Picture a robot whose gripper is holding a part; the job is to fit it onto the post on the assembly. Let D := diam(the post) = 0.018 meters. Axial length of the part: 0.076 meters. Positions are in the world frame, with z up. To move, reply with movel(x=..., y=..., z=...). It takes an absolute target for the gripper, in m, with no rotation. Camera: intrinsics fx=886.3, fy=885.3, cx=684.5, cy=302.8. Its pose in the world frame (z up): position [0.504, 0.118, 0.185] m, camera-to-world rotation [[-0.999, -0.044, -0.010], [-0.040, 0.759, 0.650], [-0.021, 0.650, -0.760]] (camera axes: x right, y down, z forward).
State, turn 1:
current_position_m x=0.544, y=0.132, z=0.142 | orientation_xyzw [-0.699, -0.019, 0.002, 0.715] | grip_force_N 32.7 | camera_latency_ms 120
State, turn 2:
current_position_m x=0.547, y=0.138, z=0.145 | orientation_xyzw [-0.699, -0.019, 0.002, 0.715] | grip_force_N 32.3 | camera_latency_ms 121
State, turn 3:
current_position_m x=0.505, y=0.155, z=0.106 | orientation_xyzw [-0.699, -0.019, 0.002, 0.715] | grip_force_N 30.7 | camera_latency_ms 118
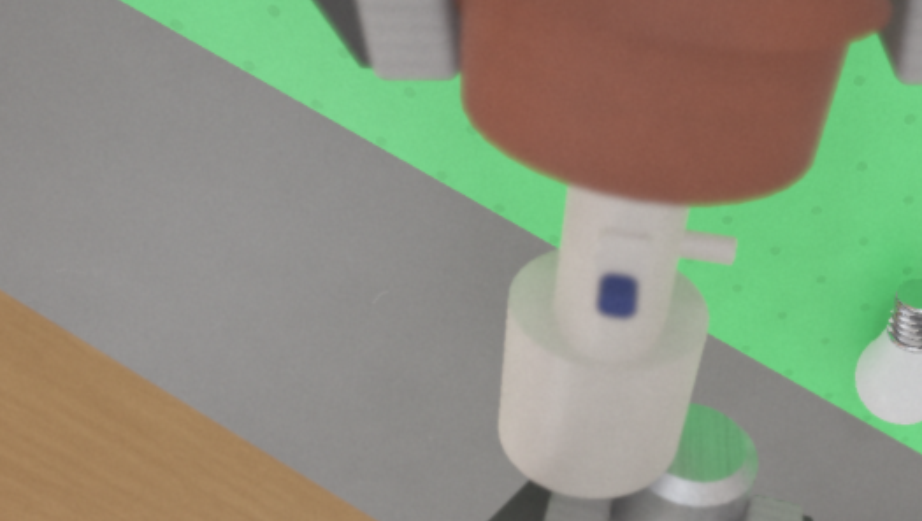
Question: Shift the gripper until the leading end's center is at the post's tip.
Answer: movel(x=0.491, y=0.157, z=0.105)
